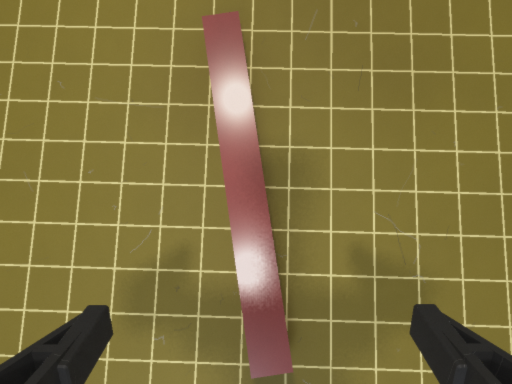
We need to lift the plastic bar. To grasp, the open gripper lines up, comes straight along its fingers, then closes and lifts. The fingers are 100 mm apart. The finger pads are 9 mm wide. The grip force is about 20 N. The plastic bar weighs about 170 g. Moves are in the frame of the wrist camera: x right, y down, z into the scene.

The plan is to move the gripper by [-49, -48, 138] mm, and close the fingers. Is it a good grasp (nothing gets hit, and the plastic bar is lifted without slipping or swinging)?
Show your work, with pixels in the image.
Open fingertips: [125, 185] and [259, 184]
Their height above the table: 8 mm
Way in: a finger hits the plastic bar at [267, 201].
Answer: No
